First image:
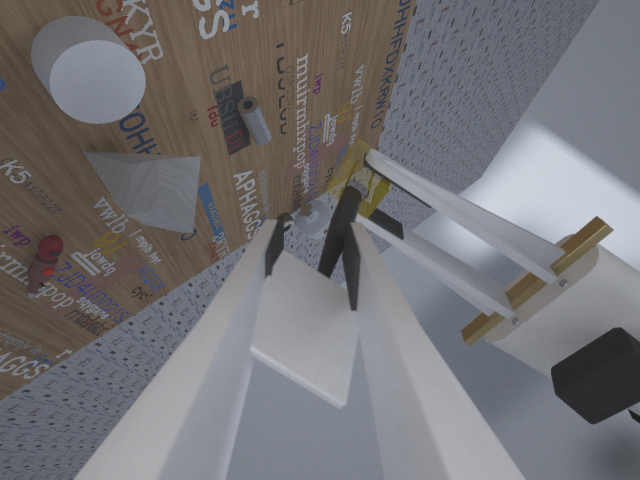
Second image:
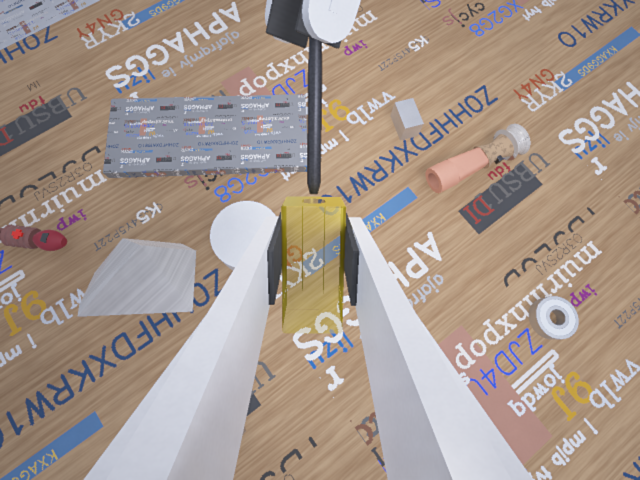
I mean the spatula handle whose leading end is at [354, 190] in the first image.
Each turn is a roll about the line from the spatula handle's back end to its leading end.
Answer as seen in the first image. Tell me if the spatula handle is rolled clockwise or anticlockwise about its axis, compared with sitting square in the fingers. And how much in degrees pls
29.3 degrees clockwise
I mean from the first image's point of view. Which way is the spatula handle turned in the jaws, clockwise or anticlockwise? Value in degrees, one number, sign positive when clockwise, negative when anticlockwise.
29.3
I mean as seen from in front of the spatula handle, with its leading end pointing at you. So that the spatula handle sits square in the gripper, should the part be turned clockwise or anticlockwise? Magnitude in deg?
29.3 degrees clockwise
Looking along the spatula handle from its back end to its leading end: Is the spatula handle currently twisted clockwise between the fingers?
yes
